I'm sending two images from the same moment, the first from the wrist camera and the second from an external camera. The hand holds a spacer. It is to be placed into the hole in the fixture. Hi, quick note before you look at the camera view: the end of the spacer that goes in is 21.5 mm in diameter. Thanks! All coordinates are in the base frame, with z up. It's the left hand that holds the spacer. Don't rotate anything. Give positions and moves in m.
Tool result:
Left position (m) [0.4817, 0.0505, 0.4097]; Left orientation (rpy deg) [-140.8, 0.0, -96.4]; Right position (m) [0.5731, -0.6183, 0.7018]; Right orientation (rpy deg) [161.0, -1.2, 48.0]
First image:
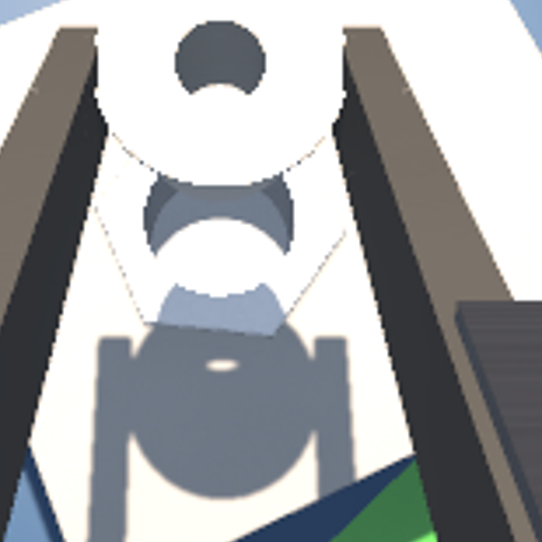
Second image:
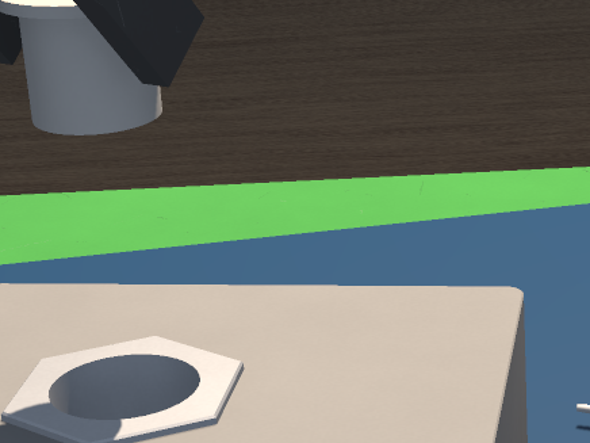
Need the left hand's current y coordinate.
0.0505
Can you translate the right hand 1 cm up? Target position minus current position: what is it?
[0.0000, 0.0000, 0.0100]
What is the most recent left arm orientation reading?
[-140.8, 0.0, -96.4]
